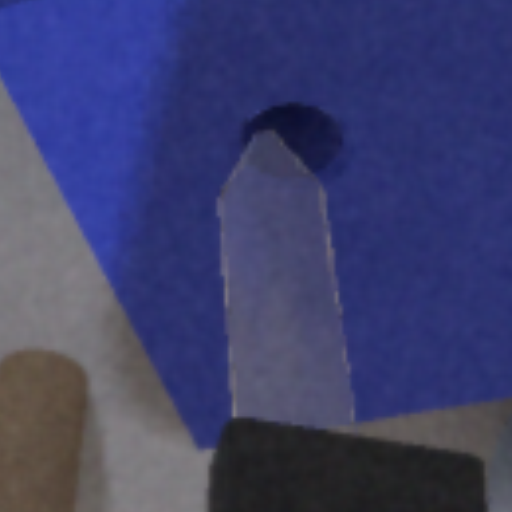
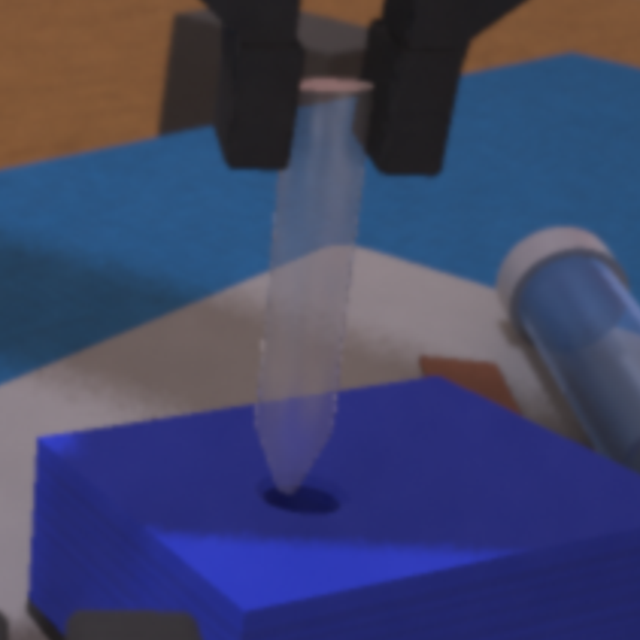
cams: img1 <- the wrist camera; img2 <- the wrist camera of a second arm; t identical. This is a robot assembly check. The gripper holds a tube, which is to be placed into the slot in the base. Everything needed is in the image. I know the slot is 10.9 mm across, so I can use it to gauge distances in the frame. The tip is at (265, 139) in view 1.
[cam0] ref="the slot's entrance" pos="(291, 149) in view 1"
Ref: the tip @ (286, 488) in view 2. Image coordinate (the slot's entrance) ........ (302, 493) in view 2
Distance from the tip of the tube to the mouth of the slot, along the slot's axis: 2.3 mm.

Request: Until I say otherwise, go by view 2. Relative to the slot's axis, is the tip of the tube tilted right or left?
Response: Right

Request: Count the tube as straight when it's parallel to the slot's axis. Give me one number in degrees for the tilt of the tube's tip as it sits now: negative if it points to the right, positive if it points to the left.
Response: -2°

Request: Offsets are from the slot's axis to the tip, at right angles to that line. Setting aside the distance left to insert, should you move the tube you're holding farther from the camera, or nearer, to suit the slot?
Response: Farther

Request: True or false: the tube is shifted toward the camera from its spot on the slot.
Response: True

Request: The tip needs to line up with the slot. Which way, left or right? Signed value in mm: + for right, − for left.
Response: 2.2

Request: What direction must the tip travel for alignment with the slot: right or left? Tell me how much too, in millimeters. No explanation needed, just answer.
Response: Right, 2.2 mm
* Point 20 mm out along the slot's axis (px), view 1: (301, 290)
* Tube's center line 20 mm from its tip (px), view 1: (279, 280)
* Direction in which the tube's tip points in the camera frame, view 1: [-0.09, -0.87, 0.49]
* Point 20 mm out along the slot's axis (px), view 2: (321, 362)
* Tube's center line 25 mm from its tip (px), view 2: (305, 317)
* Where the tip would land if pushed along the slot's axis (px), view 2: (284, 503)
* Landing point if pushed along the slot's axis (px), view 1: (264, 124)
